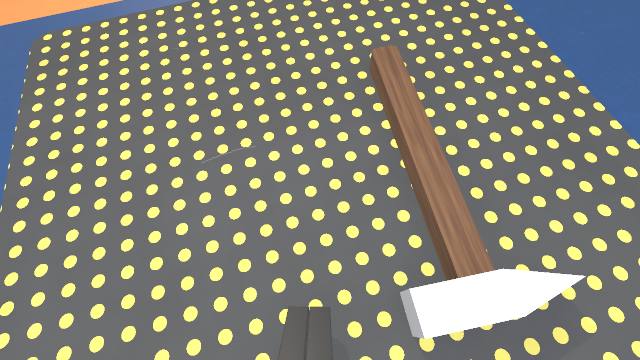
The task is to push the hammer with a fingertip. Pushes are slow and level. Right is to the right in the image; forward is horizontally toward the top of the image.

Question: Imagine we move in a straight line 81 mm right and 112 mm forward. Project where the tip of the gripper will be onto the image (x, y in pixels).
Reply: (439, 121)

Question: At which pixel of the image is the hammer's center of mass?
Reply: (467, 277)

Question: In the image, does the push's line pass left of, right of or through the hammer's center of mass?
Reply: Left of it

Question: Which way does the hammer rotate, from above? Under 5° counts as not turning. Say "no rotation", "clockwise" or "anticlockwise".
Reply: clockwise

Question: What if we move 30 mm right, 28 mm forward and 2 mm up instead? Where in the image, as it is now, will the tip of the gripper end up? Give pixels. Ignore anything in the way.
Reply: (369, 255)

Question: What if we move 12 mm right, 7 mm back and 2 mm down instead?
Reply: (334, 330)
